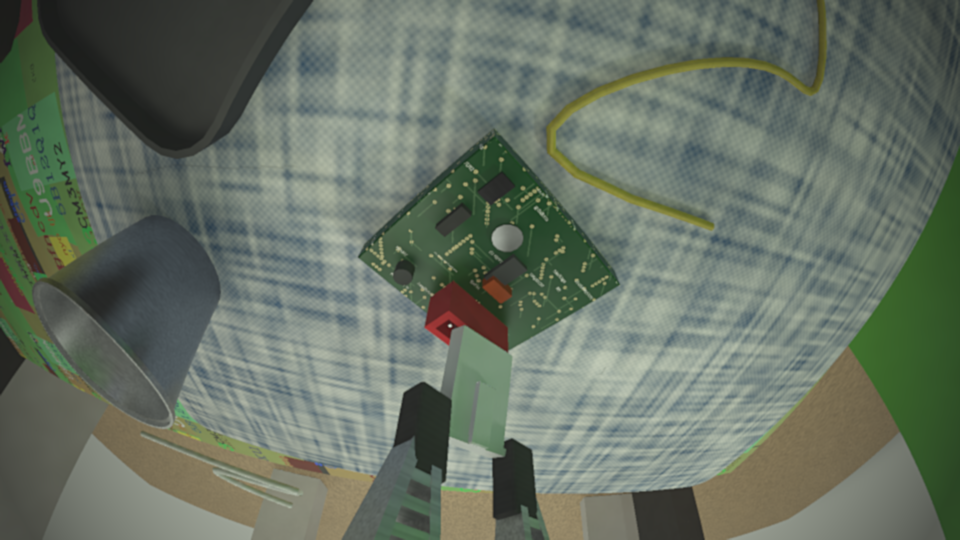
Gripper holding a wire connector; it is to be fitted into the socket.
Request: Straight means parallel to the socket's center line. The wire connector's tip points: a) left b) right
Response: b
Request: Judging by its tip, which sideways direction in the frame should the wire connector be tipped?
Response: Left
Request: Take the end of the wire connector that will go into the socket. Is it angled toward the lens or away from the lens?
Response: Toward the lens
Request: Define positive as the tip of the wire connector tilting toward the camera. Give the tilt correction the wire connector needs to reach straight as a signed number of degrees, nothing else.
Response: -14
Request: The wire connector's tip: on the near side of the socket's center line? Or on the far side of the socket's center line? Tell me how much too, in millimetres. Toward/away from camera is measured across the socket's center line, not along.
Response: Near side, 2 mm
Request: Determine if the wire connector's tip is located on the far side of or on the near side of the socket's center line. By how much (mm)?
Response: Near side, 2 mm
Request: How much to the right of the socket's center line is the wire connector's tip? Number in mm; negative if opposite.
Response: 4
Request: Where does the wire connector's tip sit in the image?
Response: (483, 342)
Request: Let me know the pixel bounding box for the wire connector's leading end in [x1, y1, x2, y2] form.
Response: [452, 324, 512, 358]
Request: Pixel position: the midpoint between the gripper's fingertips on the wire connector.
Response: (473, 425)
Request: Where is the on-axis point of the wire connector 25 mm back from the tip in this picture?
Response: (470, 433)
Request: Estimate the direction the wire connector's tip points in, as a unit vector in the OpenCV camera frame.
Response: [0.13, -0.76, 0.64]
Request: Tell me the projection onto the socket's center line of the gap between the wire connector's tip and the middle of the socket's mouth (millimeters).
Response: 2 mm
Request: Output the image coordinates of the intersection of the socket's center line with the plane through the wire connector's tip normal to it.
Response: (467, 348)
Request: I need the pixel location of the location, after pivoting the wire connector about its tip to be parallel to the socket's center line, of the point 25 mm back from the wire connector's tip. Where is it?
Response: (480, 423)
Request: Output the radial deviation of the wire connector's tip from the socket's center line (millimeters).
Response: 5 mm
